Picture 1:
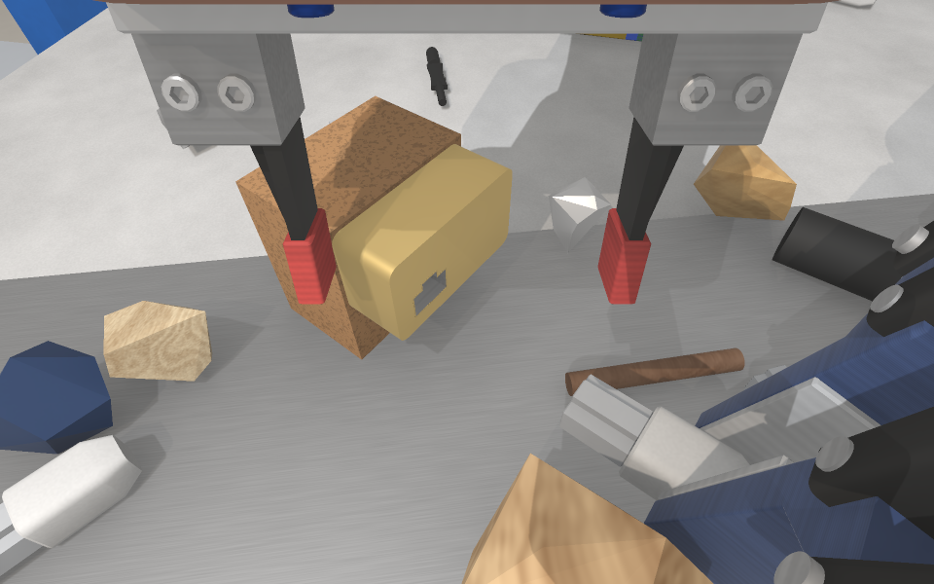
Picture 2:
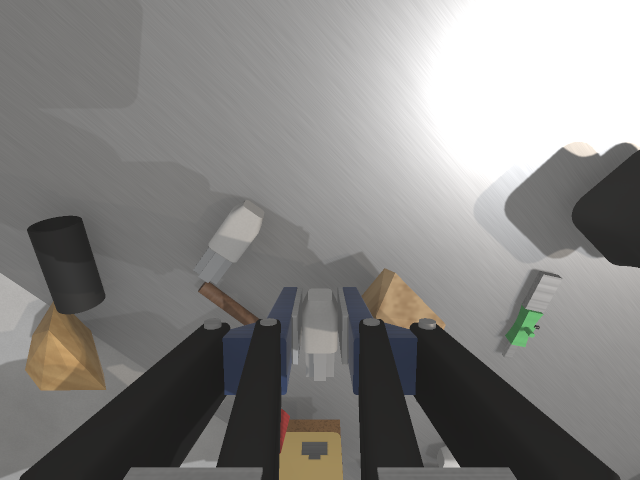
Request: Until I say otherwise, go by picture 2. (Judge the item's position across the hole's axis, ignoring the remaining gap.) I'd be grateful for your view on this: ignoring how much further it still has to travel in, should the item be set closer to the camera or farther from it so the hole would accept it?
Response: closer

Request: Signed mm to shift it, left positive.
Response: 2 mm
